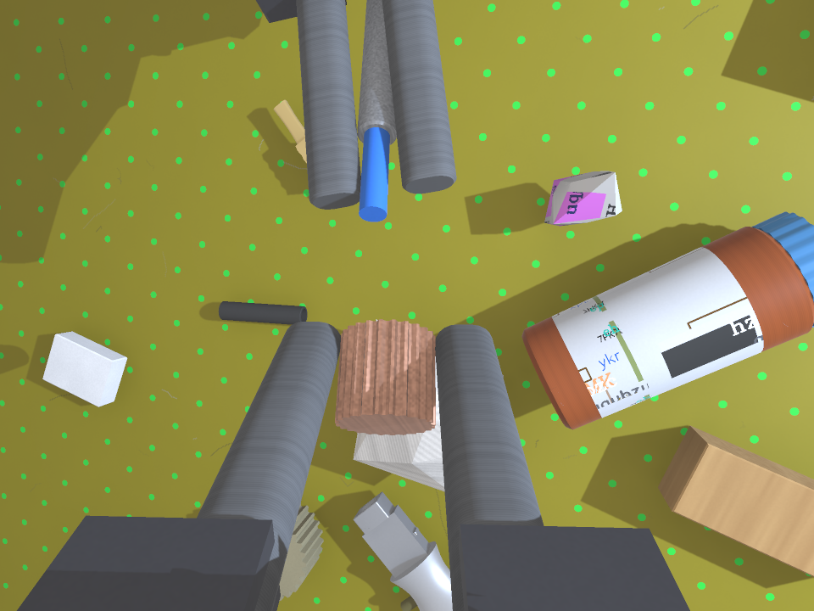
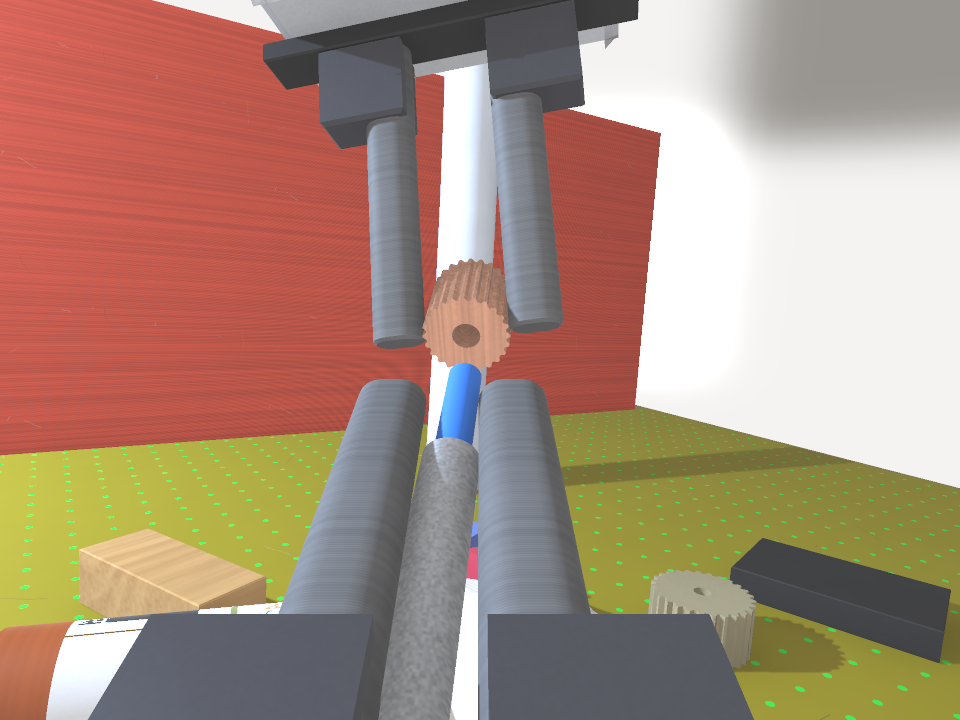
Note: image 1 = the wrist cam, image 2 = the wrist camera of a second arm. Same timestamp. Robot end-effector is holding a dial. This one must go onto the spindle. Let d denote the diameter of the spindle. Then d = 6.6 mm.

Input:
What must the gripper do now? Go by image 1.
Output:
Shift the dial 4.9 mm left and 7.7 mm to the near side. Then push it straight on.
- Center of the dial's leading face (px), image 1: (388, 337)
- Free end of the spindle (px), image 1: (372, 214)
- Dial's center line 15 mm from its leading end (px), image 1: (386, 401)
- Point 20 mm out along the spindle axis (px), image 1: (368, 290)
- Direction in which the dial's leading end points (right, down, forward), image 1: [0.02, -0.91, 0.40]
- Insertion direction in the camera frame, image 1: [0.02, -0.91, 0.40]
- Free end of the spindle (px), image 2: (465, 376)
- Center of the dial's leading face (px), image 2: (466, 336)
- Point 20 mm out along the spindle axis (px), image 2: (474, 323)
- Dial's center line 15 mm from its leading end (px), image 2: (471, 304)
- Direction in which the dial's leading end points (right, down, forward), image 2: [-0.09, 0.58, -0.81]
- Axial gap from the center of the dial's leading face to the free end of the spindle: 27.9 mm
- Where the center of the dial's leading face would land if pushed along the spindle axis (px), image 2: (452, 408)
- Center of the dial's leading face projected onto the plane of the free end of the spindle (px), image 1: (392, 232)
